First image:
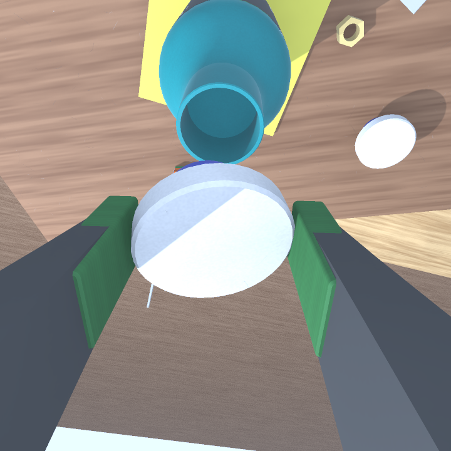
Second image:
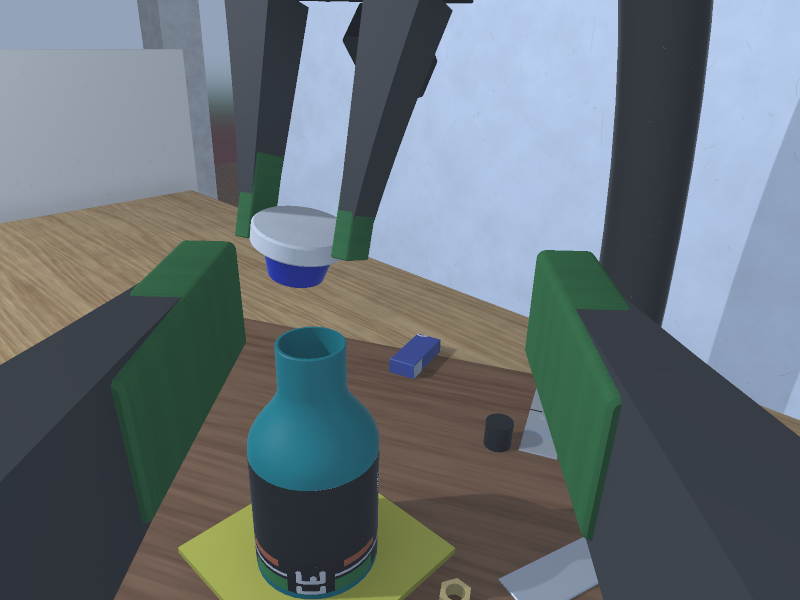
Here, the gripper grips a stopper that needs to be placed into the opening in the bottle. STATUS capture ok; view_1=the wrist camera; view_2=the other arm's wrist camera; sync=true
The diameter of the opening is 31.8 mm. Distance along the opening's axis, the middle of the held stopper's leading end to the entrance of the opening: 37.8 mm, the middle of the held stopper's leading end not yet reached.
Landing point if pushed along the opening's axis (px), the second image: x=299, y=345
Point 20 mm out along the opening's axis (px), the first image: x=217, y=154
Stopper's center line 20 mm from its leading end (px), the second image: x=301, y=234
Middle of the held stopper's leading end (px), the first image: x=205, y=195
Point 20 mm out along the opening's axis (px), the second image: x=309, y=305
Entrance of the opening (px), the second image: x=310, y=342

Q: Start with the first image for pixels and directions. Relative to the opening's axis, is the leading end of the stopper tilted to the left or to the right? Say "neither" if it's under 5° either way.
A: Left

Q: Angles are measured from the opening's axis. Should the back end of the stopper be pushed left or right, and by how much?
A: Left, 11°
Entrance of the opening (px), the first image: x=220, y=128
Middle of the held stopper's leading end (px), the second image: x=296, y=273
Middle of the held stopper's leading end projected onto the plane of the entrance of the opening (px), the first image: x=212, y=140

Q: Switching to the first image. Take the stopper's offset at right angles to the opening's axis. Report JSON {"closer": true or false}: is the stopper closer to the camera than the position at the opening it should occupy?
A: {"closer": false}
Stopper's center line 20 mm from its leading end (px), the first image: x=213, y=238

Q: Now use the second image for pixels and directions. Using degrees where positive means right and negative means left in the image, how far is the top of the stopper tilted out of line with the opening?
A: 8°
